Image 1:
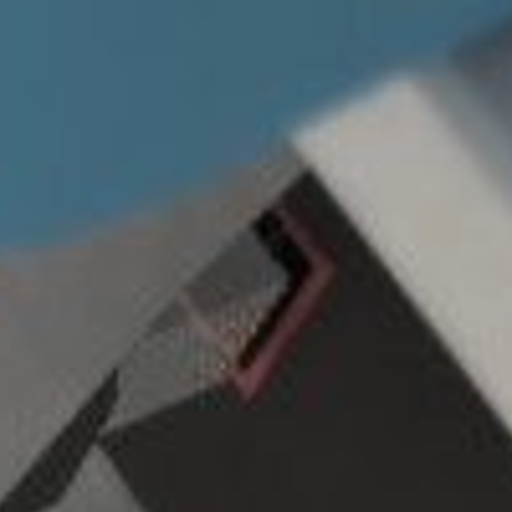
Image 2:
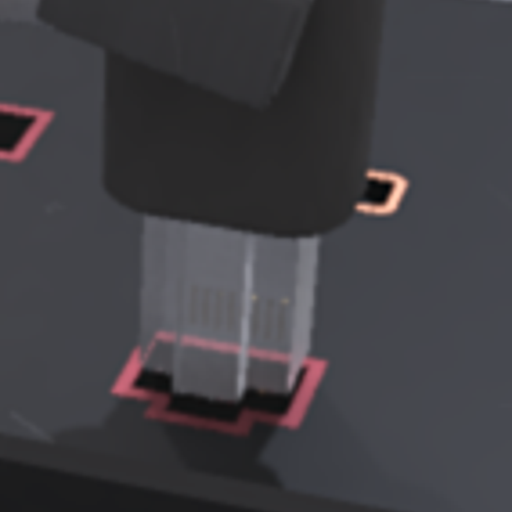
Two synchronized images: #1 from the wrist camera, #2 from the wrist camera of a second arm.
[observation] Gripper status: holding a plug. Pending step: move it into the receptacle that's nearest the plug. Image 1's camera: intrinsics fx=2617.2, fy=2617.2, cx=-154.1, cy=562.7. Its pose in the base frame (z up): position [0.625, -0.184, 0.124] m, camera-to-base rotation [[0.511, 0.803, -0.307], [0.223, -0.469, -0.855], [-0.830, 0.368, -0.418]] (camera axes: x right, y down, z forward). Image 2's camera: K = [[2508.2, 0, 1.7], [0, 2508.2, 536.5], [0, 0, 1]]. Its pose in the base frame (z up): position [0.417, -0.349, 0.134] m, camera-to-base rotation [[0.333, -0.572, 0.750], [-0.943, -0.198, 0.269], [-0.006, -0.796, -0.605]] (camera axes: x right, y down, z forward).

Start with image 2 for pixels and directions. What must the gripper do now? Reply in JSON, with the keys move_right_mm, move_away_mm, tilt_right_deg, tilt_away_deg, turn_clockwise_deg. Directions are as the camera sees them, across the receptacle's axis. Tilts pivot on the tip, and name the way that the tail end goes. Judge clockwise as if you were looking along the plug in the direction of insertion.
{"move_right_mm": -0.2, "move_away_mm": -0.1, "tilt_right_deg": 0, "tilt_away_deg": 0, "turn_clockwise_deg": 0}
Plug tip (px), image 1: (228,290)
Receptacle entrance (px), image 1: (247,278)
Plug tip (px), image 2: (224,360)
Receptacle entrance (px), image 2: (220,377)
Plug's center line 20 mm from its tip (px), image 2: (238,125)
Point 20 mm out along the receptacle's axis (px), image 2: (233,144)
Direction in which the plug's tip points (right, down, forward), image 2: [0.00, 0.79, 0.61]
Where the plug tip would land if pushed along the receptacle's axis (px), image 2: (223,377)
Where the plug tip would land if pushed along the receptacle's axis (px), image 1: (247,282)
